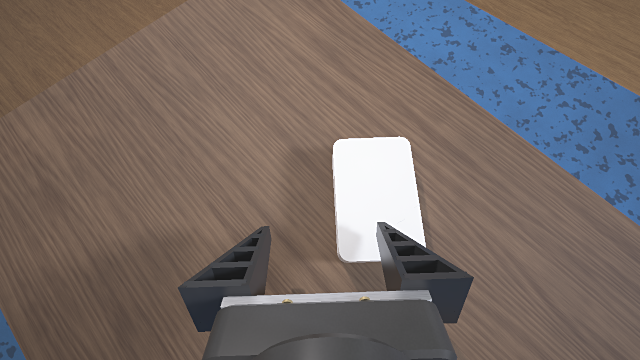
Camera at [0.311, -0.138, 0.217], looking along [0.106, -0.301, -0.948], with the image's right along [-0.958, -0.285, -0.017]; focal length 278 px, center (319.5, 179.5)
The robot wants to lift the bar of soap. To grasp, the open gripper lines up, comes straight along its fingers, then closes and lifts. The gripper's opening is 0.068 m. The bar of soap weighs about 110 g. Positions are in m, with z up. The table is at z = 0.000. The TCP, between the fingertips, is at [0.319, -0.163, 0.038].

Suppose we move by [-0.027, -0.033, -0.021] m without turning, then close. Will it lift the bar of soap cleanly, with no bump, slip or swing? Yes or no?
Yes

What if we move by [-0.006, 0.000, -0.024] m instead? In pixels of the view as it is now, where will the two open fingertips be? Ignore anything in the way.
[284, 239] and [378, 236]

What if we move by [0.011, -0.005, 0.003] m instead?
[256, 219] and [362, 215]
